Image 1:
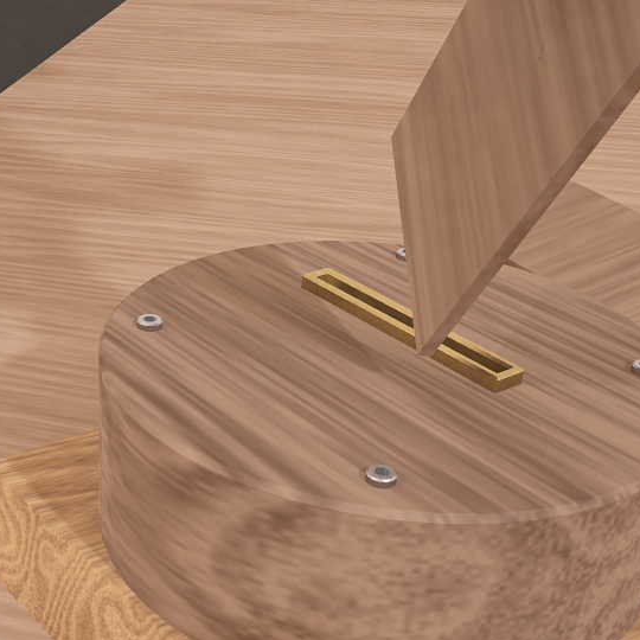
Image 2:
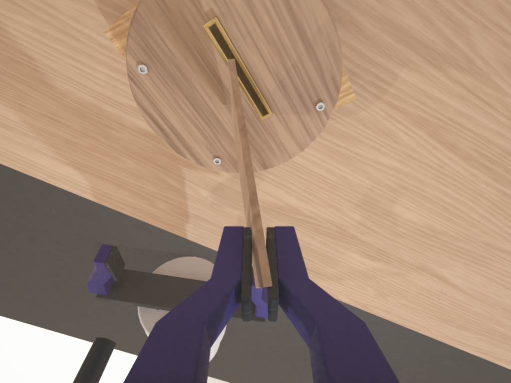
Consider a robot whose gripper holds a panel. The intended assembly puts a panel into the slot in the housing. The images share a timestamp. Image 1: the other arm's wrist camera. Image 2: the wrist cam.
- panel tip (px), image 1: (409, 242)
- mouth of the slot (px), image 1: (406, 317)
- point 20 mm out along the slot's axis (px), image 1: (422, 205)
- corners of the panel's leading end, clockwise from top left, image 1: (390, 137), (403, 140), (430, 357), (416, 355)
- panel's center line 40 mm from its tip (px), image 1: (527, 60)
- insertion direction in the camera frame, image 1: [-0.07, 0.86, 0.50]
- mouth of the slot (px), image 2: (241, 75)
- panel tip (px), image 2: (233, 99)
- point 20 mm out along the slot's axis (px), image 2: (239, 91)
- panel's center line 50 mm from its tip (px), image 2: (251, 218)
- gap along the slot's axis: 15.6 mm
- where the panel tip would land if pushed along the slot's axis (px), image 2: (235, 86)
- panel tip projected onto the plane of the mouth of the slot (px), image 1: (397, 330)
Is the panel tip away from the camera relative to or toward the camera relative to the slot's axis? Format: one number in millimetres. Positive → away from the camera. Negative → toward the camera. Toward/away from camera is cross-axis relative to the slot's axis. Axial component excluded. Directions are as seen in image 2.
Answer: 5.4
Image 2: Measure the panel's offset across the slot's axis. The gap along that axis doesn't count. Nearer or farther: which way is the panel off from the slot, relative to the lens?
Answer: Farther
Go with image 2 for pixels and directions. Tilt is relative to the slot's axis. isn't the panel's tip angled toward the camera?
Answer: yes
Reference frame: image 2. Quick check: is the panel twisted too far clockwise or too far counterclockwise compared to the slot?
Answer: clockwise
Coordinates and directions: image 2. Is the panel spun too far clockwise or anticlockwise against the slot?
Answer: clockwise
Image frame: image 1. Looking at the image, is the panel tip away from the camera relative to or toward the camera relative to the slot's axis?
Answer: toward
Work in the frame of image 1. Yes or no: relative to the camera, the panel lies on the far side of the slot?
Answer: No
